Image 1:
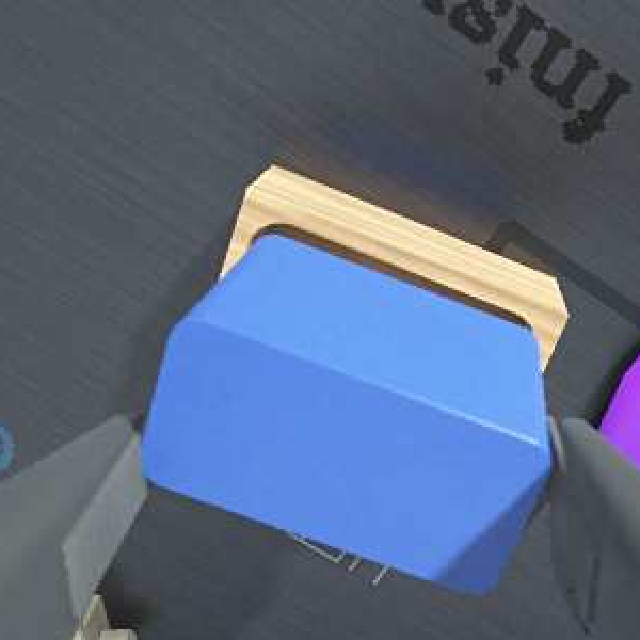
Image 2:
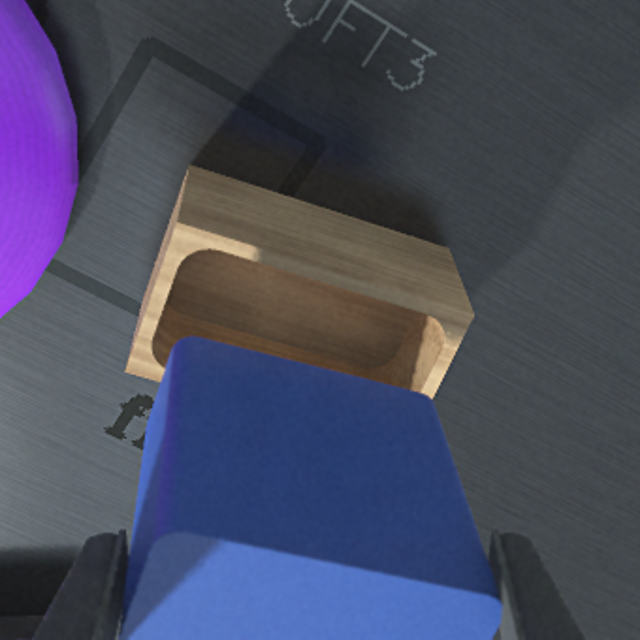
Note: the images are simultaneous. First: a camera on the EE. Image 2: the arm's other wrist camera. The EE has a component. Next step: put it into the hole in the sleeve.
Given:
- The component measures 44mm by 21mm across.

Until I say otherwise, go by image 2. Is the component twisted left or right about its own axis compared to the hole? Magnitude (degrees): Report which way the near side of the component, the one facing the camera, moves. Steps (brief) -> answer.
Across its leading end, its midline runs from [159, 387] to [417, 448]
Matched to the hole, that would run from [159, 384] to [416, 450]
So it's rolled about 1° left
Final answer: left, 1 degree
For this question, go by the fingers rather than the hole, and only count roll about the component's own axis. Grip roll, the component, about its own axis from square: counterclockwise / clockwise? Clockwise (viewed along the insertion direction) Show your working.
Across its leading end, its midline runs from [159, 387] to [417, 448]
Square in the fingers, that would run from [154, 425] to [426, 412]
So it's rolled about 19° clockwise
Final answer: clockwise
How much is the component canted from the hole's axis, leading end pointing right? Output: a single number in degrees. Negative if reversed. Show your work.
Leading end at [291, 418]
30 mm back along its center line: [306, 557]
If it were straight, that would be at [296, 560]
The difference has a component of 9.5 px right
At about 7.61 px/mm, that's 9.5 / 7.61 = 1.2 mm
Its back end leans asin(1.2 / 30) = 2° that way, so its leading end points left
Final answer: -2
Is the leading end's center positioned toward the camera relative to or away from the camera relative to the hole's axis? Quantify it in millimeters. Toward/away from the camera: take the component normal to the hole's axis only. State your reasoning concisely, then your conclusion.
Image 2: leading end at [291, 418], hole at [298, 343]
Image 1: leading end at [380, 348], hole at [377, 343]
Let g be the gap along the axis, d the offset away from image 2's camera, and s the offset to the right in image 2
s ≈ -1.7 mm
In image 2 it looks 11.8 mm out along the axis: 0.54 g + 0.84 d + 0.01 s = 11.8
In image 1 it looks 0.6 mm out along the axis: 0.3 g - 0.93 d + 0.23 s = 0.6
Solving: g = 15.7 mm, d = 4.0 mm
Final answer: away, 4.0 mm
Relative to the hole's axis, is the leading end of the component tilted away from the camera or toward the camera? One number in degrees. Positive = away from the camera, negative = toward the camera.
1
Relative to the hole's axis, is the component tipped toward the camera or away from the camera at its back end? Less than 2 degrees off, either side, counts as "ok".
ok
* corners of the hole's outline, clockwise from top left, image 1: [258, 211], [547, 325], [484, 462], [211, 360]
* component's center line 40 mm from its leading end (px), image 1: [343, 458]
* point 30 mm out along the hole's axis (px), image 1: [362, 407]
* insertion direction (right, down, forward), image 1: [0.04, -0.44, 0.90]
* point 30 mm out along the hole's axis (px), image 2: [304, 456]
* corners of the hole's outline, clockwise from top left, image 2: [187, 240], [455, 323], [398, 436], [143, 364]
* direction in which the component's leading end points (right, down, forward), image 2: [-0.08, -0.38, 0.92]
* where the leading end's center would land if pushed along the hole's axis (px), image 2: [290, 363]
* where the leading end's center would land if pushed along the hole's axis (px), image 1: [386, 319]
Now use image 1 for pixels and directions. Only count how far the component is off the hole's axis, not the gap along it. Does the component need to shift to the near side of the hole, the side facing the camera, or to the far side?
far
